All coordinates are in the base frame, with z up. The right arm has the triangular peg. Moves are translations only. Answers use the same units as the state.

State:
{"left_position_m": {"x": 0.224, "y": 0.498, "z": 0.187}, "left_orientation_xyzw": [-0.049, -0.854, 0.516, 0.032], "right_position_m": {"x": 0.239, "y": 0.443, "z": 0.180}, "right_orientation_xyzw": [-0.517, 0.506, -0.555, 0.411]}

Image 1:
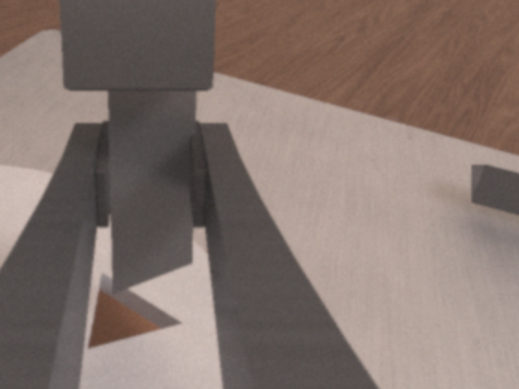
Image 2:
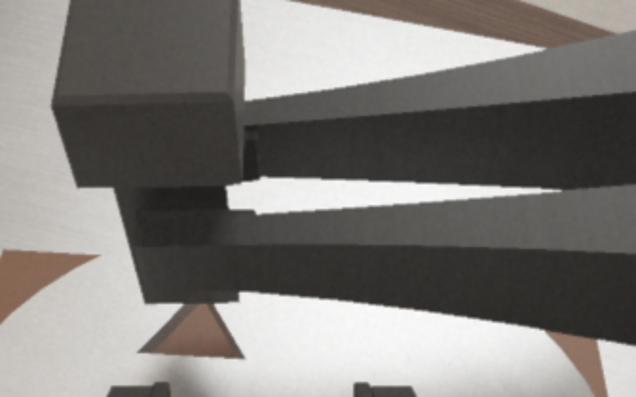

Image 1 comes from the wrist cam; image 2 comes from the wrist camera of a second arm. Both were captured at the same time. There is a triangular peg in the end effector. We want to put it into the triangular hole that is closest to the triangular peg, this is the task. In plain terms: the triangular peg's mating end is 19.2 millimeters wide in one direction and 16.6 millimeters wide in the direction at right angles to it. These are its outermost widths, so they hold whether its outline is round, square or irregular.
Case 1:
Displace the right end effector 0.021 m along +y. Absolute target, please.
{"x": 0.239, "y": 0.464, "z": 0.180}

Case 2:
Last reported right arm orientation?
[-0.517, 0.506, -0.555, 0.411]

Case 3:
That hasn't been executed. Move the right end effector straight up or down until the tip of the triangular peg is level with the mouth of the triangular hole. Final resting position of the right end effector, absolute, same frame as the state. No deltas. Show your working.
Now at {"x": 0.239, "y": 0.443, "z": 0.180}
Move by {"x": 0.000, "y": 0.000, "z": -0.014}
x: 0.239 + 0.000 = 0.239
y: 0.443 + 0.000 = 0.443
z: 0.180 - 0.014 = 0.166
Answer: {"x": 0.239, "y": 0.443, "z": 0.166}
